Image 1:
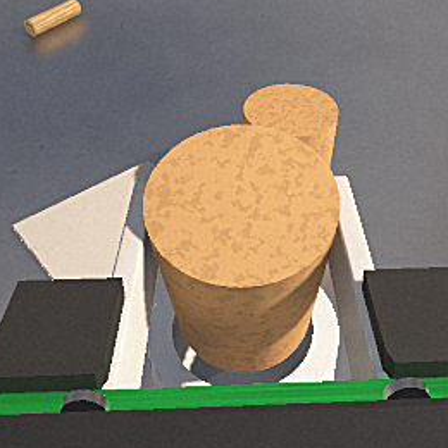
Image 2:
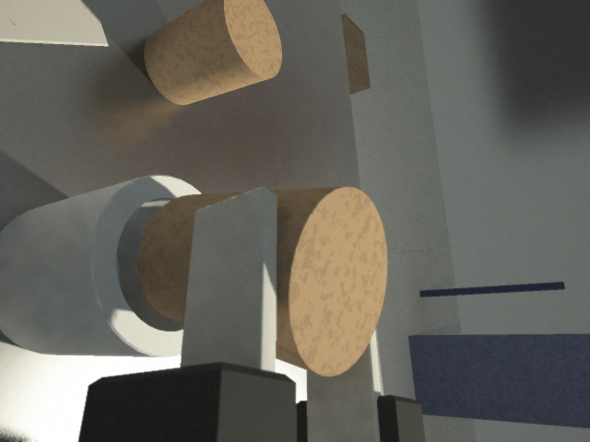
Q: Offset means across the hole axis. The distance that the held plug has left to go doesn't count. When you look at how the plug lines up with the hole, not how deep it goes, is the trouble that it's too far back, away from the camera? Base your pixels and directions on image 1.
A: Yes

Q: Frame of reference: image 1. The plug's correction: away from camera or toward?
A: Toward the camera.

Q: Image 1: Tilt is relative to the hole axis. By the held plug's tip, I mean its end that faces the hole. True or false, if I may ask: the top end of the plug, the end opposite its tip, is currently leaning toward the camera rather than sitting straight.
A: True

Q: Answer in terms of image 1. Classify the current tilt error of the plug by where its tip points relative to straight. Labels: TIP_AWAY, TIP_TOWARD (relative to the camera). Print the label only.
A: TIP_AWAY

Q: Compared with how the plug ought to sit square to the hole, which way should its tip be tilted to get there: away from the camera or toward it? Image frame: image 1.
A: Toward it
